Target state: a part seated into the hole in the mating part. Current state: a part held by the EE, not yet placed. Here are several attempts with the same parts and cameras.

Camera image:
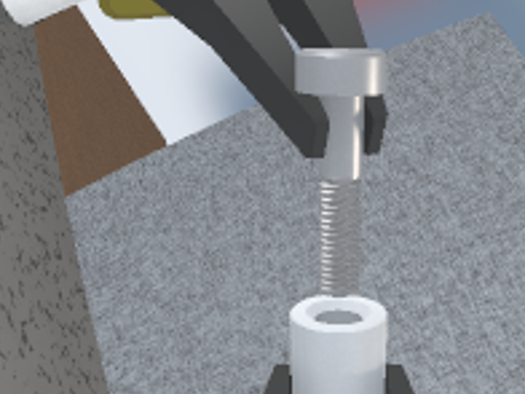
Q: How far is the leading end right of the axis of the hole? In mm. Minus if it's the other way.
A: 0
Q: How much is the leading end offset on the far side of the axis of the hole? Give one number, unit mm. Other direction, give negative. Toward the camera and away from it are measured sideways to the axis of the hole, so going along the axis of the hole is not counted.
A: 0
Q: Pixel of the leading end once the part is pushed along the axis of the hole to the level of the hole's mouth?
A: [338, 311]

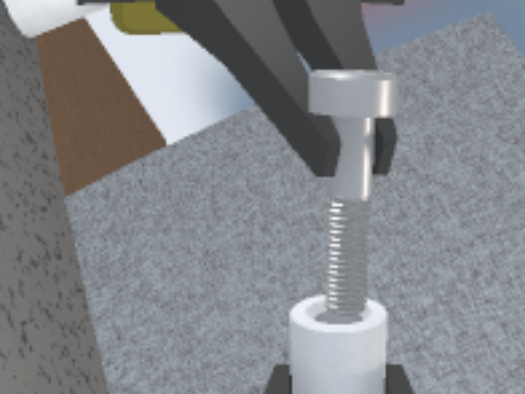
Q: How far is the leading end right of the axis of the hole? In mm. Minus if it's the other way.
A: 2
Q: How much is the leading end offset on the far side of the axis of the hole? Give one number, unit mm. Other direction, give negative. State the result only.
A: 1
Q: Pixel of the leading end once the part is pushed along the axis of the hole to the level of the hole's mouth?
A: [345, 309]

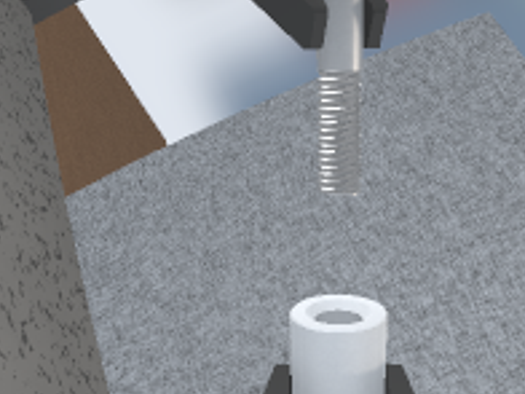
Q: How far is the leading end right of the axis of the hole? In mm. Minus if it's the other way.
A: 0
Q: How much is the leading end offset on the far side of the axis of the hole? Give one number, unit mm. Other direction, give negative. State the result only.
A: 0
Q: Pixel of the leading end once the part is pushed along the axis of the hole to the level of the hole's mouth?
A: [338, 311]

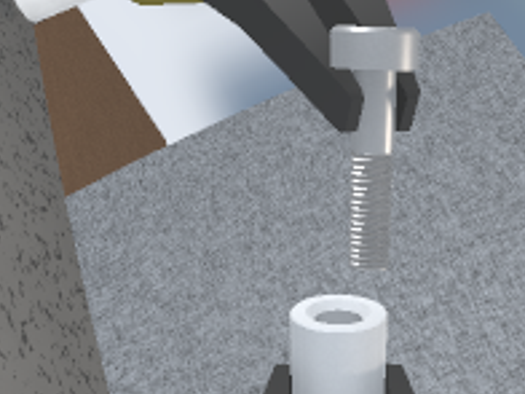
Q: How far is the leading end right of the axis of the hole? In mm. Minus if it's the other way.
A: 7
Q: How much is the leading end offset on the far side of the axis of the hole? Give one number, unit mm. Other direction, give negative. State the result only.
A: 3
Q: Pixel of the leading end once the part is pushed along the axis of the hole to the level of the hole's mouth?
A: [367, 307]

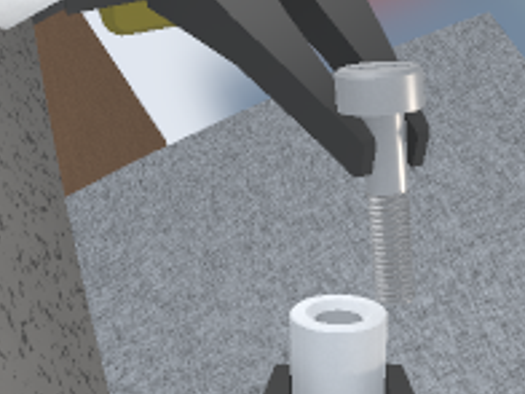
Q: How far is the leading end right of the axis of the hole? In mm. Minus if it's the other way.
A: 13
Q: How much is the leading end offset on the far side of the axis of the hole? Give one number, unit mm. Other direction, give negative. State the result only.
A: 4
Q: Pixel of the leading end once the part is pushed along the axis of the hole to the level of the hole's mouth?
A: [394, 305]

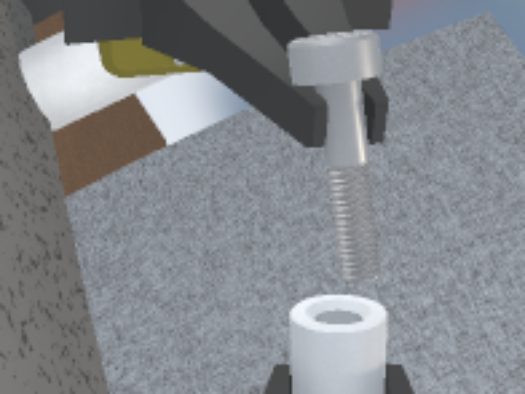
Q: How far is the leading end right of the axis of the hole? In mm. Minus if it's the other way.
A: 5
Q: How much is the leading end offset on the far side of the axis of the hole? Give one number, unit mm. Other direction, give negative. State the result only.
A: 0
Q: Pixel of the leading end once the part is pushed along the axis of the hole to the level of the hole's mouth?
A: [360, 311]

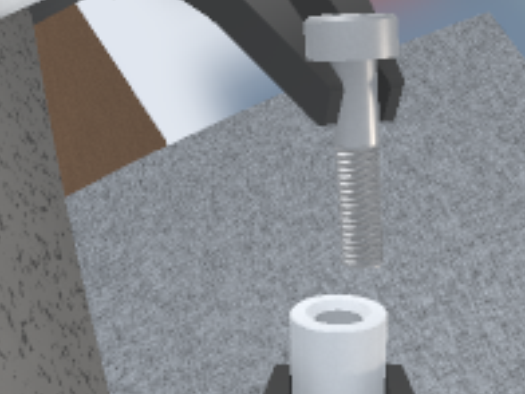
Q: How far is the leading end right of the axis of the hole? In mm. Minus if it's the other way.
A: 5
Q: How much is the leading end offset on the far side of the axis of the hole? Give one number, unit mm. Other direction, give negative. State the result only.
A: -3
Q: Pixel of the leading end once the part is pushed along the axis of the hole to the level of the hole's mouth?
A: [361, 317]

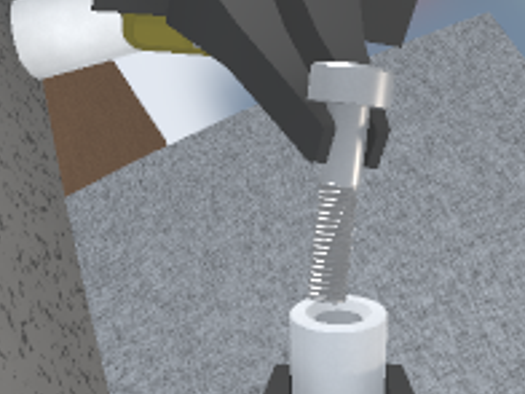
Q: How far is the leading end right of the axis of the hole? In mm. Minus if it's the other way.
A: -3
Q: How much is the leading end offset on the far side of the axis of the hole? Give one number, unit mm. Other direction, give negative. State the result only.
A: 3
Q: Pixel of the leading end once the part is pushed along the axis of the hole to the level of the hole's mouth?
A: [326, 306]
